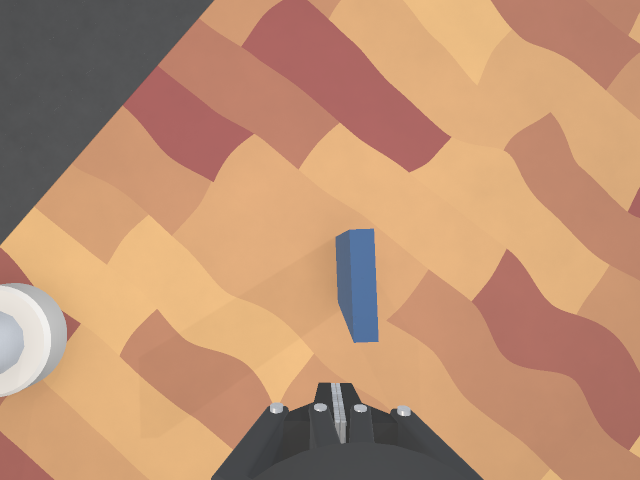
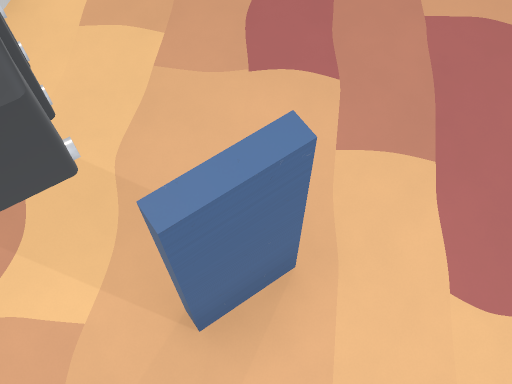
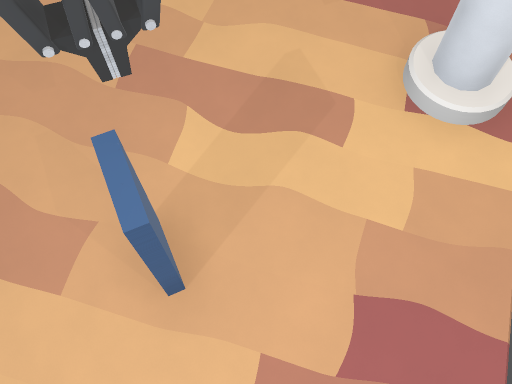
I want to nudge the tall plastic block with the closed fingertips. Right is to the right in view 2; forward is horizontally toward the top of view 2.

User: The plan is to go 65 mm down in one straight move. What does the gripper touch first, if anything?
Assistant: Nothing
